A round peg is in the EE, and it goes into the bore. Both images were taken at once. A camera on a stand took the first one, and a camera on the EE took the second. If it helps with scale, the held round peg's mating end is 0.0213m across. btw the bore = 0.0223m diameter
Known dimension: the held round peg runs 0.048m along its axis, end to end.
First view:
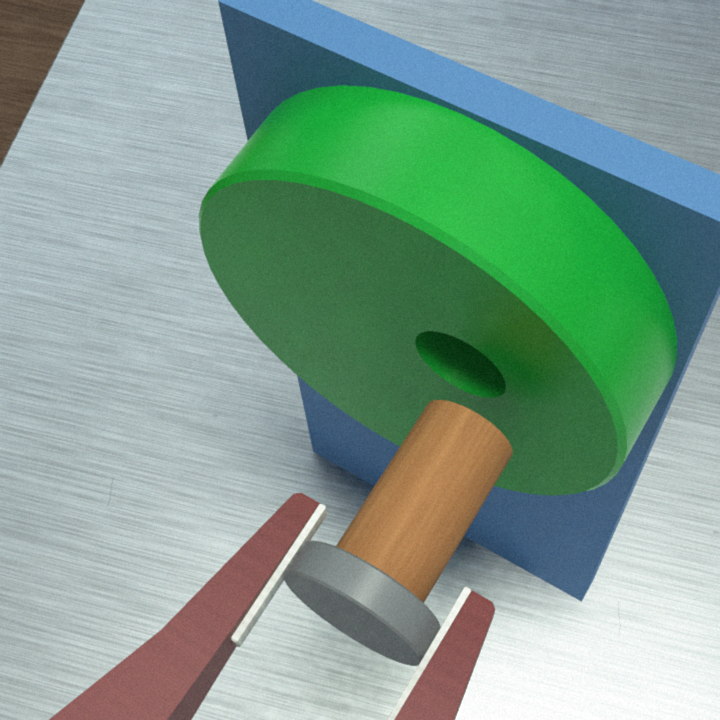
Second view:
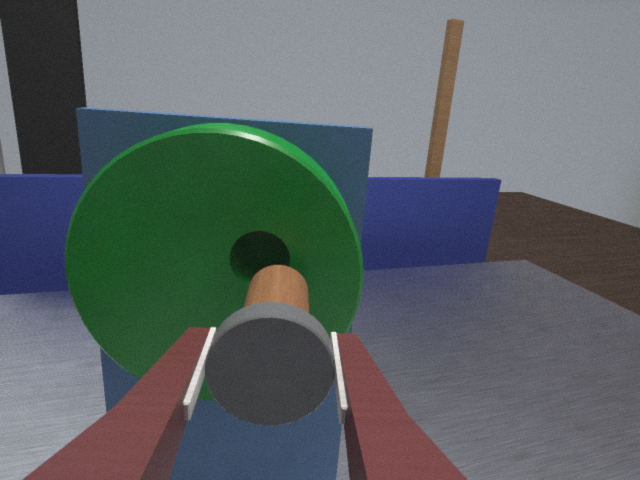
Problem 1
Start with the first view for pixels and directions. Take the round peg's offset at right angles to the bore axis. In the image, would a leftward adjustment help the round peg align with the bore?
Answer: Yes
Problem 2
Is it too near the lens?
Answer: No
